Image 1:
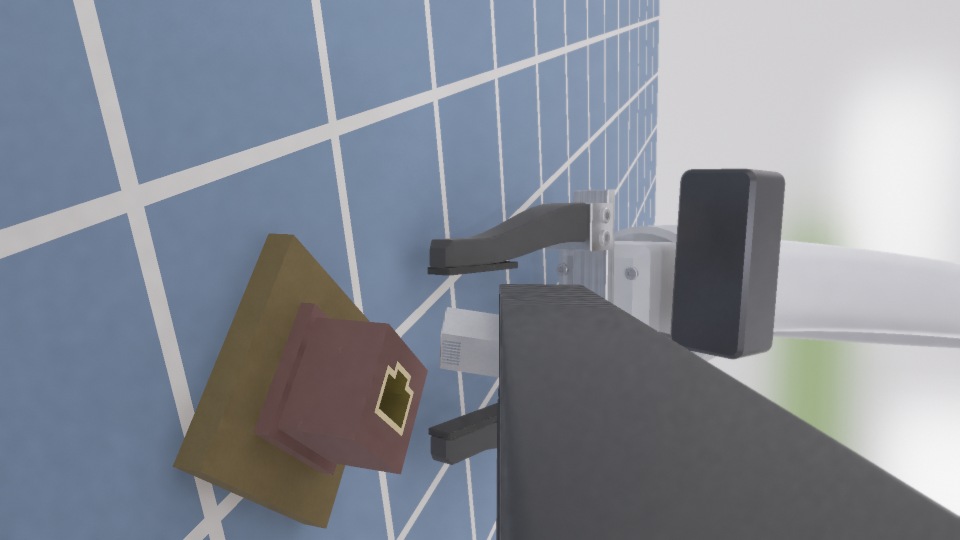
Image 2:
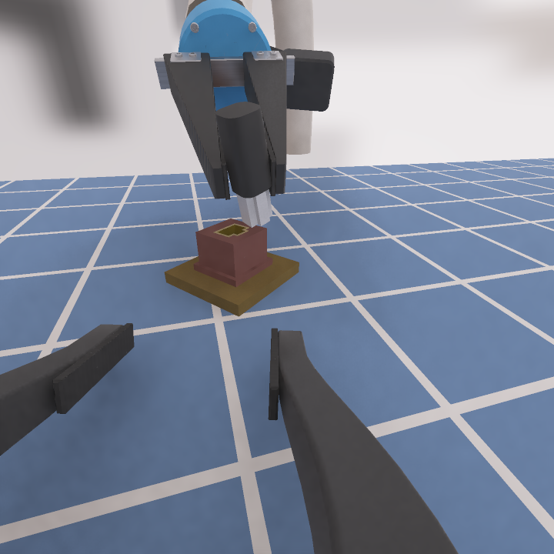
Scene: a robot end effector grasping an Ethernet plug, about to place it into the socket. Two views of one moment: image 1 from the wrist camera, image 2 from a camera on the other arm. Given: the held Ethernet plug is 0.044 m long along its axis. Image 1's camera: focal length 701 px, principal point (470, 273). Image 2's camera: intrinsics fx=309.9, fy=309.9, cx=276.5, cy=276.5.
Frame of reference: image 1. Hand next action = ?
Swing the Ethernet plug's back end 2.5 deg up in the image and 17.5 deg closer to the camera, pivoting on its leading end. Roll it 14.8 deg counterclockwise, as seen from its back end. Shift the Ethernet plug 13.4 mm down in the image and 2.4 mm closer to the camera. Then slide it straight in.
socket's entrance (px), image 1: (395, 401)
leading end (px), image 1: (442, 337)
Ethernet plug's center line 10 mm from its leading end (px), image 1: (492, 345)
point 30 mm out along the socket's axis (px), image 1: (543, 420)
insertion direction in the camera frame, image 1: [-0.94, -0.05, 0.34]
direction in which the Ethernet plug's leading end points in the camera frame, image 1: [-0.99, -0.15, 0.05]
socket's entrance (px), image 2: (231, 230)
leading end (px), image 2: (257, 218)
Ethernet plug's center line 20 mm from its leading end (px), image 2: (249, 176)
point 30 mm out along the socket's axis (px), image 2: (227, 161)
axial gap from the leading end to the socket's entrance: 7.5 mm
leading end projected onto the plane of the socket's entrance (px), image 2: (258, 235)
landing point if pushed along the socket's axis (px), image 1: (408, 334)
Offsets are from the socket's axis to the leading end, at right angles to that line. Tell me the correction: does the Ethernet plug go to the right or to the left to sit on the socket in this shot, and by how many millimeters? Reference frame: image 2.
To the left, 11.7 millimeters
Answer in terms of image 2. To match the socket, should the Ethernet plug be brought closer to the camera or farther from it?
Farther
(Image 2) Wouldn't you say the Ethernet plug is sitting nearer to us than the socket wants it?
Yes
